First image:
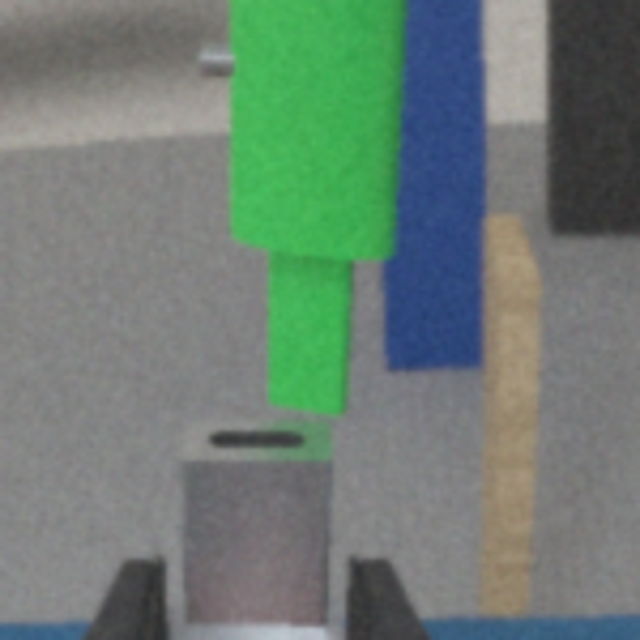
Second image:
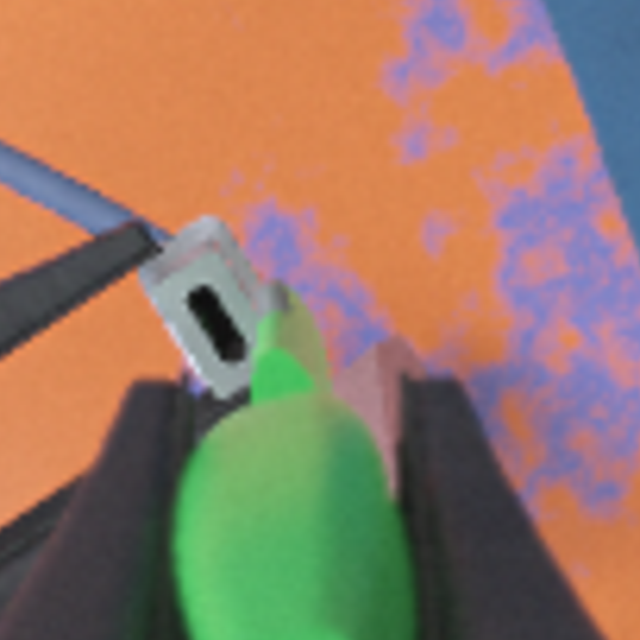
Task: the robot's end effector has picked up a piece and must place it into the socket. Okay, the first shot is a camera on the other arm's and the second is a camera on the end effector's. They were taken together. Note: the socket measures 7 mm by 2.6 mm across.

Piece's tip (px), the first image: (307, 405)
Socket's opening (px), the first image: (256, 439)
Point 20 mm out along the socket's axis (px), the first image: (256, 171)
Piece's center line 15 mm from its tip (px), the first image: (312, 221)
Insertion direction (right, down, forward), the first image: [0.00, 0.82, 0.57]
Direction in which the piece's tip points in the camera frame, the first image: [0.00, 0.77, 0.63]
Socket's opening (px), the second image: (217, 325)
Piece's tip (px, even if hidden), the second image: (295, 331)
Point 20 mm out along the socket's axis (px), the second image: (223, 358)
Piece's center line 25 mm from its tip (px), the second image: (295, 390)
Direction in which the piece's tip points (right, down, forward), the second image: [0.01, -0.23, 0.97]
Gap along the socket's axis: 0.3 mm
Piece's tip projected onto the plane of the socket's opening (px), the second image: (295, 330)
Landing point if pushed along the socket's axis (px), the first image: (307, 408)

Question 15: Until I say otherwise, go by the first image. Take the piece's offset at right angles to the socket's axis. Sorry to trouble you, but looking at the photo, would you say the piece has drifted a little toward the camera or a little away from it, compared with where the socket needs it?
away

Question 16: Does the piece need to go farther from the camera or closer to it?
Closer to the camera, by 5.1 mm.

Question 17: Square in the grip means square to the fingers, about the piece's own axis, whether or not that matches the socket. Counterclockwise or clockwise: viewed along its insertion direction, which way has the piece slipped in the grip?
It has slipped counterclockwise in the grip.

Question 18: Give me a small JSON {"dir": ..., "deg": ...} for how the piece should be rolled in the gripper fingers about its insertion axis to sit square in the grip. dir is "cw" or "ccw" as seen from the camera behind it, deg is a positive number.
{"dir": "cw", "deg": 14}

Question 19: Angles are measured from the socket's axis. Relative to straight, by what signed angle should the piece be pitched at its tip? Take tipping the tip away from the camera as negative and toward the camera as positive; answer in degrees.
+4°

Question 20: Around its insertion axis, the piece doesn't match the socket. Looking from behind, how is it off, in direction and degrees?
Clockwise by 17°

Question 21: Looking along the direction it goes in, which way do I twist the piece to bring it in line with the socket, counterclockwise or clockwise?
Twist it 17° counterclockwise.

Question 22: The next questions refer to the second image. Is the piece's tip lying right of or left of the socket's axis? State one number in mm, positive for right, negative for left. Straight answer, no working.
+6.4
